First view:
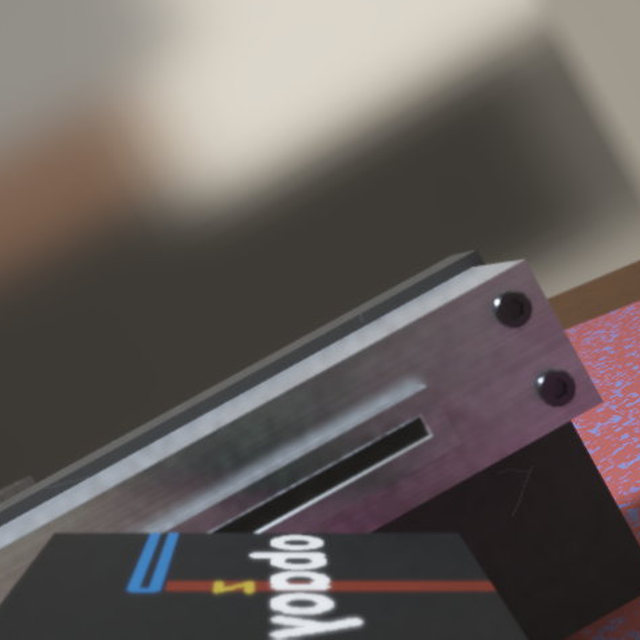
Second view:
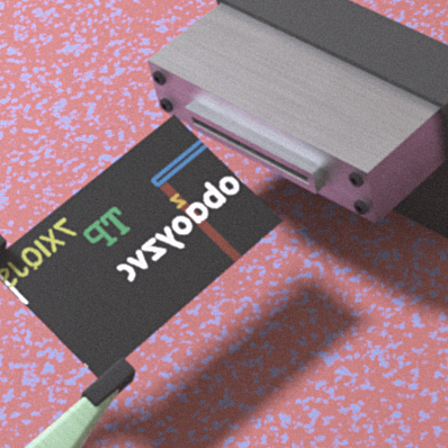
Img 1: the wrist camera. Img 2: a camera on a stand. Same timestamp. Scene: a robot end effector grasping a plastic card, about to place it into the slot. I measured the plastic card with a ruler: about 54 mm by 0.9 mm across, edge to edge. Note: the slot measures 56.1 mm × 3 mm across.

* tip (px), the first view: x=256, y=535
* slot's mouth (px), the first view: x=255, y=520
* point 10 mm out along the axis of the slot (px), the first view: x=255, y=536
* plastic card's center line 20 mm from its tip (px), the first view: x=253, y=584
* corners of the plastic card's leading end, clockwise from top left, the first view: x=65, y=532, x=447, y=532, x=447, y=539, x=65, y=539
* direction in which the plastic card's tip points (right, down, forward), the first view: [0.00, 0.00, 1.00]
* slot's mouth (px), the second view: x=248, y=149
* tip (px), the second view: x=228, y=167
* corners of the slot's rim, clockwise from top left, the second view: x=191, y=117, x=306, y=177, x=308, y=183, x=193, y=123
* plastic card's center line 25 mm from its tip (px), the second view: x=176, y=210
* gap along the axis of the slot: 10.8 mm
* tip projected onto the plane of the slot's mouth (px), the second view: x=249, y=149
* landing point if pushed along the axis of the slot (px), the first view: x=256, y=518
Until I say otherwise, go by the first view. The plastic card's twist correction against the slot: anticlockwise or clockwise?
The twist correction is anticlockwise.
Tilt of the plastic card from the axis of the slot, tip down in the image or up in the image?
up
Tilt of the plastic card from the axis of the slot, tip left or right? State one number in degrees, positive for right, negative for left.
1
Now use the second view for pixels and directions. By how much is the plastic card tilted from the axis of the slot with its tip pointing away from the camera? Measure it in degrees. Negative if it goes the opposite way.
-3
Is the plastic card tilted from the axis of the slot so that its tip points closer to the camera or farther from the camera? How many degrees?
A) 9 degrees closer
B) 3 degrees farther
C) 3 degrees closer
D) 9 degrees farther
C
